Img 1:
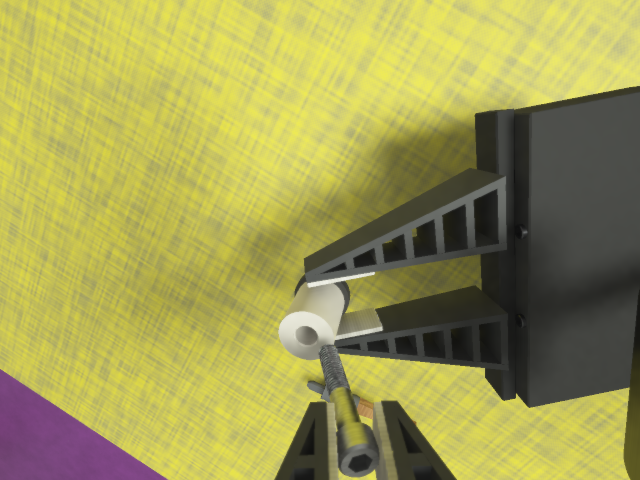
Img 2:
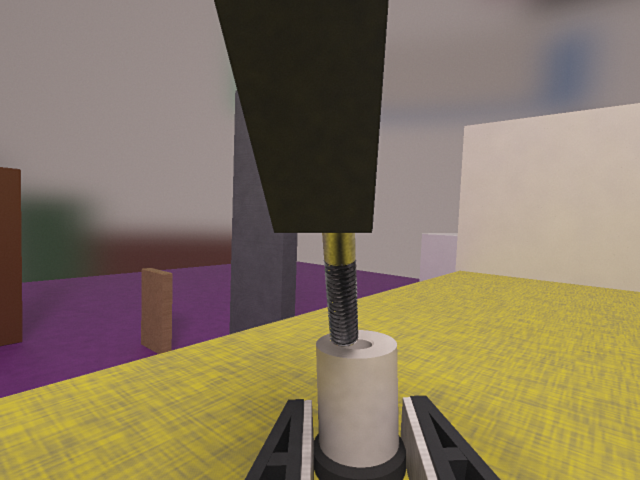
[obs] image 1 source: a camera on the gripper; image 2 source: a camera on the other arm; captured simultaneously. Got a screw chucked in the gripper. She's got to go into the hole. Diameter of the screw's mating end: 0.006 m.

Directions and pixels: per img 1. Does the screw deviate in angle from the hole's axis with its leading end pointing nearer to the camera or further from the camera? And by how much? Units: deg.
further, 7°
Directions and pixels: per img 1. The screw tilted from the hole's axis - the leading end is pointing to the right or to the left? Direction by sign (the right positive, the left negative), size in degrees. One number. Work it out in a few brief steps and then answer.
Leading end at [327, 351]
30 mm back along its center line: [352, 435]
If it were straight, that would be at [303, 436]
The difference has a component of 45.7 px to the right
At about 4.51 px/mm, that's 45.7 / 4.51 = 10.1 mm
Its rear end leans asin(10.1 / 30) = 20° that way, so its leading end points to the left
Answer: -20
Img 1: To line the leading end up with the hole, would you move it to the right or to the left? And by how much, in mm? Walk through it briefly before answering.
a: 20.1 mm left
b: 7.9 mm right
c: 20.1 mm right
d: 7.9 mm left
Leading end at [327, 351], hole at [306, 336]
Gap along the axis ≈ 3.8 mm
Pushed straight in, it lands at [330, 344]
Its miss has a component of 25.2 px to the right
Scale that way ≈ 3.19 px/mm
Offset = 25.2 / 3.19 = 7.9 mm
Answer: d
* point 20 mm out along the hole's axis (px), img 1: [287, 381]
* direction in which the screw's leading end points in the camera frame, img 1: [-0.16, -0.33, 0.93]
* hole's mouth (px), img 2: [356, 342]
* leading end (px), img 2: [344, 337]
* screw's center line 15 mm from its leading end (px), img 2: [340, 273]
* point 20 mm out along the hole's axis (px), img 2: [353, 254]
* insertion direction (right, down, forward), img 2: [0.03, 1.00, 0.06]
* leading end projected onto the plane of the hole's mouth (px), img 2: [344, 355]
